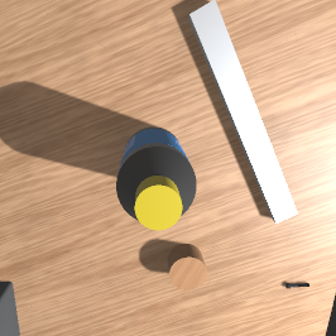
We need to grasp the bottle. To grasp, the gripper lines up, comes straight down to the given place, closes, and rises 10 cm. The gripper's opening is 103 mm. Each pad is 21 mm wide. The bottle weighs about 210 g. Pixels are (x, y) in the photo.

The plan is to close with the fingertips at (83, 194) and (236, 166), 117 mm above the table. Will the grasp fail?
No
